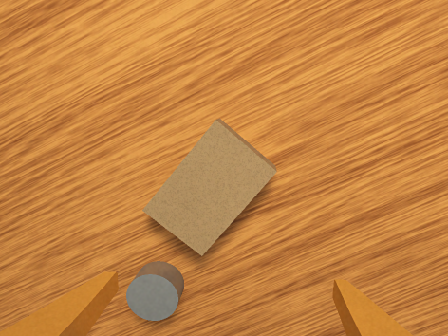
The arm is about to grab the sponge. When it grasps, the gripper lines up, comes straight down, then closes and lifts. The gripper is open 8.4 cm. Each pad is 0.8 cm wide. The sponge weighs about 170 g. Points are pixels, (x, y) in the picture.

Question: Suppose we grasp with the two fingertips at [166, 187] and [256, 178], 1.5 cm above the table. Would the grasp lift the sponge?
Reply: No.
